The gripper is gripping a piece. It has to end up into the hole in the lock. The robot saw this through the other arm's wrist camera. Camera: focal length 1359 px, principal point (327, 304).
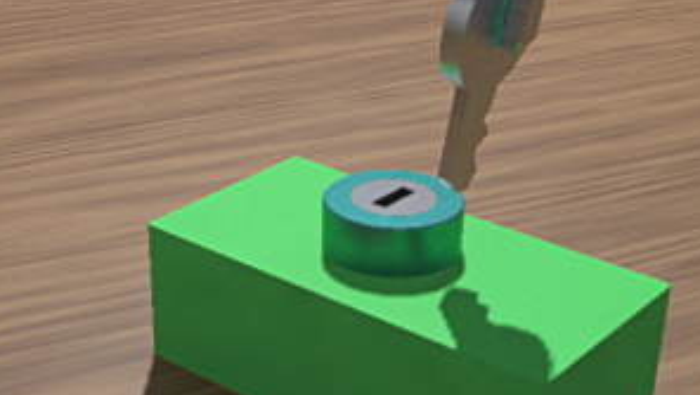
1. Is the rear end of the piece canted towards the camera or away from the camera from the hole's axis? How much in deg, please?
Towards, 3.2°
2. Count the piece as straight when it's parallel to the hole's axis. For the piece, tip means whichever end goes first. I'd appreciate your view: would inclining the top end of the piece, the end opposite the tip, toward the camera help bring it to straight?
No
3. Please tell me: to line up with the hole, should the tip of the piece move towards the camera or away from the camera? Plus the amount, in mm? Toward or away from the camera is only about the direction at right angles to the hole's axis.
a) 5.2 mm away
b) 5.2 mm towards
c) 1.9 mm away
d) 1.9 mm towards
a
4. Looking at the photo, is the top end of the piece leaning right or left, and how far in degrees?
Right, 7.1°
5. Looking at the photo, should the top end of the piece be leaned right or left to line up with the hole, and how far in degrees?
Left, 7.1°
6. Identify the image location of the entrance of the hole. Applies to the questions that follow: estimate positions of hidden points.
(393, 197)
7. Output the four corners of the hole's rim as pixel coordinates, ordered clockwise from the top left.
(370, 203), (402, 186), (416, 191), (385, 208)
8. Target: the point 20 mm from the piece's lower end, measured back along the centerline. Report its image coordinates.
(479, 77)
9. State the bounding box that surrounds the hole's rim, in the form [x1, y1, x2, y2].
[370, 186, 416, 208]
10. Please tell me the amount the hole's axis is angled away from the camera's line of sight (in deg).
65.4°
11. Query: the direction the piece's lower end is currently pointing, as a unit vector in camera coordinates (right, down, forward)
[-0.14, 0.83, 0.54]
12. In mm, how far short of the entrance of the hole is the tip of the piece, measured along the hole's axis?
4.6 mm
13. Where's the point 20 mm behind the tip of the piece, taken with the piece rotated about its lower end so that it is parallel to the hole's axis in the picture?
(463, 73)
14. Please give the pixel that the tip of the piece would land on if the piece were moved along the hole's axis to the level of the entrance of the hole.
(453, 213)
